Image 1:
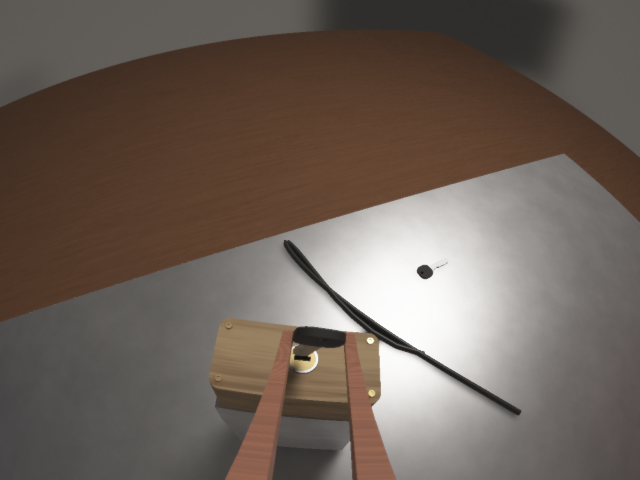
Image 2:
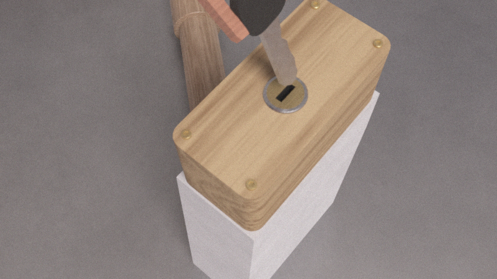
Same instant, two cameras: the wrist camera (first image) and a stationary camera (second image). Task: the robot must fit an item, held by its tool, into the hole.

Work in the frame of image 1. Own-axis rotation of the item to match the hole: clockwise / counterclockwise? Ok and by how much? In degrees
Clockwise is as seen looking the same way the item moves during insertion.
0 degrees

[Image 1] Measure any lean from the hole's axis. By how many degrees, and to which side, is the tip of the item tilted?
9° to the left

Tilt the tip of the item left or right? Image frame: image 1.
Right

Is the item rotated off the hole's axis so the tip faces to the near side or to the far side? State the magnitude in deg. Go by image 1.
far side, 14 degrees

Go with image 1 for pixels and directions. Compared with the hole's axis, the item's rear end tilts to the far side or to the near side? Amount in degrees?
near side, 14 degrees
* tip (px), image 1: x=298, y=353
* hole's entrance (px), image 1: x=302, y=358
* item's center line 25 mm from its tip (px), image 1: x=309, y=345
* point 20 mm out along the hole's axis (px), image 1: x=305, y=342
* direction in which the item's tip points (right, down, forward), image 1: [-0.24, 0.44, 0.87]
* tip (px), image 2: x=290, y=80
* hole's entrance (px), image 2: x=285, y=92
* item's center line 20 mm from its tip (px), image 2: x=277, y=47
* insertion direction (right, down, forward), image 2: [0.02, 0.44, 0.90]
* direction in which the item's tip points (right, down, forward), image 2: [0.29, 0.48, 0.83]
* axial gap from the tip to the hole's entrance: 5.9 mm
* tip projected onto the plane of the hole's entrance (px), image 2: x=289, y=89
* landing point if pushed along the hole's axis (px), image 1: x=298, y=357

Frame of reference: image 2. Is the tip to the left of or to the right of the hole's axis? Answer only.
right

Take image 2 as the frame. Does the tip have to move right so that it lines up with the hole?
no
